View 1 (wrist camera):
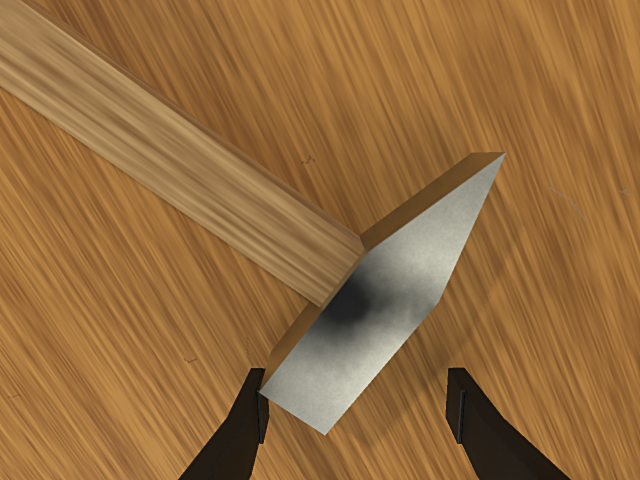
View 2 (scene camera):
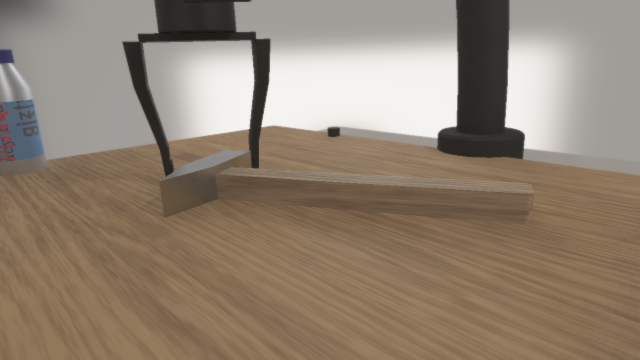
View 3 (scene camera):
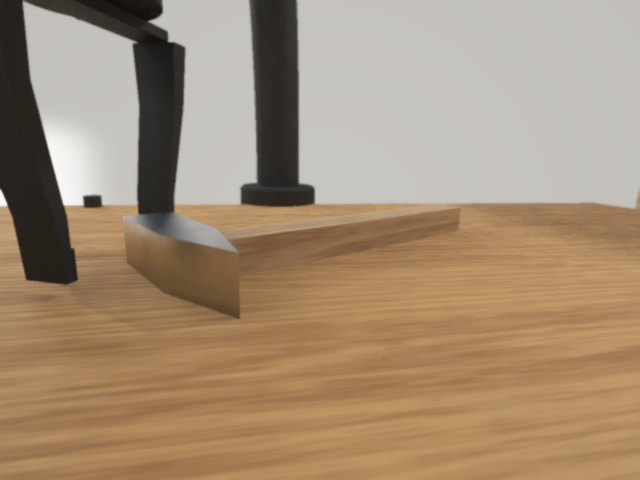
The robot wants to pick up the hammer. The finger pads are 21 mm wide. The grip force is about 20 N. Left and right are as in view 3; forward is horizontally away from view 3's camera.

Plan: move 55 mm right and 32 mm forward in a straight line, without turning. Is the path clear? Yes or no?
No
